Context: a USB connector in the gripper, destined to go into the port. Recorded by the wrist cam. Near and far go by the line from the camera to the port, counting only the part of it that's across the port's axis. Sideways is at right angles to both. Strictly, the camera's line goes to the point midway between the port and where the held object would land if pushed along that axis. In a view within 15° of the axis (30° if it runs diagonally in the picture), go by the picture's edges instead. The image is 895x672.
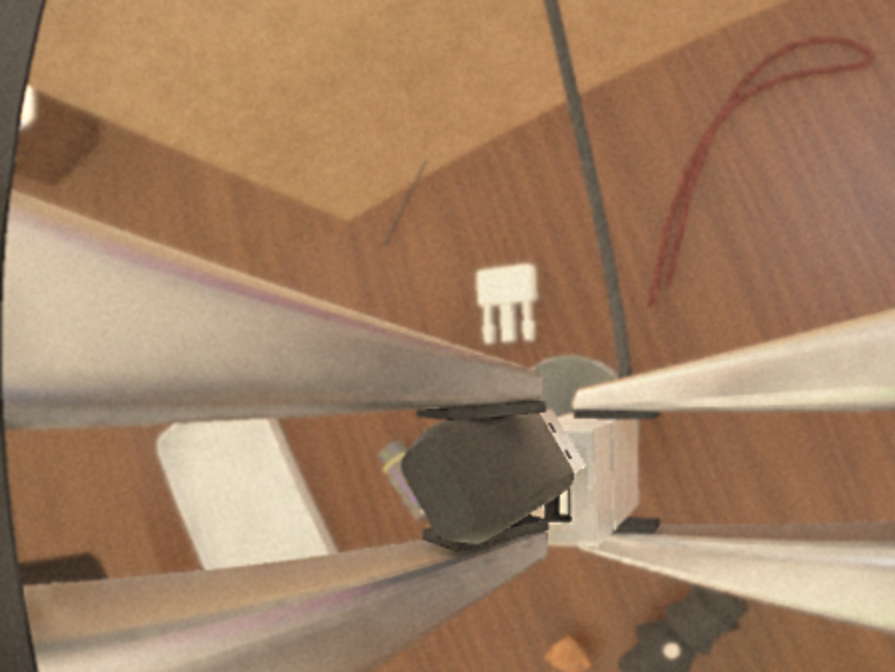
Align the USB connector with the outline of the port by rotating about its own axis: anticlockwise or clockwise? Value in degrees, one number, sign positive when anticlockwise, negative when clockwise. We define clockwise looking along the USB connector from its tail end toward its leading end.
-30.6
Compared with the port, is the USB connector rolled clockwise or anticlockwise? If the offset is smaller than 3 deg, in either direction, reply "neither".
Anticlockwise
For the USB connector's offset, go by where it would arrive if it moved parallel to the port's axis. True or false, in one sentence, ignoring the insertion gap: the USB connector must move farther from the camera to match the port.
True, it must move farther from the camera.
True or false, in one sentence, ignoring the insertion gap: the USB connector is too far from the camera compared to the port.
False, it is not too far from the camera.
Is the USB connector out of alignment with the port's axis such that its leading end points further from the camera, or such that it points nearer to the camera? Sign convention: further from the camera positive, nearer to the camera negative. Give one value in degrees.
-0.1
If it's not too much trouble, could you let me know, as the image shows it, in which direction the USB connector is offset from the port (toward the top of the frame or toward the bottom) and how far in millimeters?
Toward the top of the frame, 7.0 mm
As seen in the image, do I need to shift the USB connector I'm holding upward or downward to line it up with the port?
downward
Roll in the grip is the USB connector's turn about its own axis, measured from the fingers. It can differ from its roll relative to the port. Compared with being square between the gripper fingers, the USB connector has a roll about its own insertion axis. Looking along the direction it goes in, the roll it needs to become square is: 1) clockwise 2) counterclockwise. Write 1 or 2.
1
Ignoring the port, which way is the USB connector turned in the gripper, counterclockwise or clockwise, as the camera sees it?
It's turned counterclockwise in the gripper.
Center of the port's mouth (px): [557, 488]
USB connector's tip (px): [559, 443]
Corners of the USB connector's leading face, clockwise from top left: [532, 420], [552, 408], [586, 466], [566, 478]
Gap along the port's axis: 0.2 mm
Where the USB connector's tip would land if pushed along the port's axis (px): [559, 443]
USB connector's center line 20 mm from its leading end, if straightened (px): [520, 459]
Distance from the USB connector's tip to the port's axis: 8.3 mm
